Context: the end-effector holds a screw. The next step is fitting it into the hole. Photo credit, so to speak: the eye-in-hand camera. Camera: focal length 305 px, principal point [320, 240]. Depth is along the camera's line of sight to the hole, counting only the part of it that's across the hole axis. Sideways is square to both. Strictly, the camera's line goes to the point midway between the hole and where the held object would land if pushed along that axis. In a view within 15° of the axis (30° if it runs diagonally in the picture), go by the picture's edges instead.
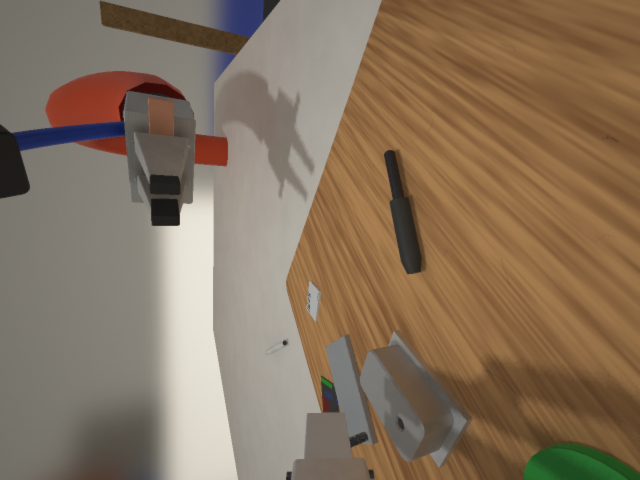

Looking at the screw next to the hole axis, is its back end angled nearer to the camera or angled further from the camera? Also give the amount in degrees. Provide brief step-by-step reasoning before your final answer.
If it were straight, the screw would be seen about 64° from end-on
It's seen about 64° from end-on
Its back end leans 64 - 64 = 0°
Answer: 0°
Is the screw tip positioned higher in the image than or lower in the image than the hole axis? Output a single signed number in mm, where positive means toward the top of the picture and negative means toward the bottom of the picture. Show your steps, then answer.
Tip at [366, 436], hole at [399, 424]
Gap along the axis ≈ 19.1 mm
Pushed straight in, it lands at [400, 424]
Its miss has a component of 0.7 px toward the bottom of the picture
Scale that way ≈ 2.51 px/mm
Offset = 0.7 / 2.51 = 0.3 mm
Answer: -0.3
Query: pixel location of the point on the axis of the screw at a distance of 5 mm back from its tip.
[356, 439]
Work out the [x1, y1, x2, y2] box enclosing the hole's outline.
[396, 418, 403, 429]
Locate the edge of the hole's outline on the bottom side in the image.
[401, 429]
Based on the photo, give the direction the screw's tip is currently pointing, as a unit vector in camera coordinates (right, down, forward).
[0.90, -0.06, 0.43]
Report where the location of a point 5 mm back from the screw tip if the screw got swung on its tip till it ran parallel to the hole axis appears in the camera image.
[356, 439]
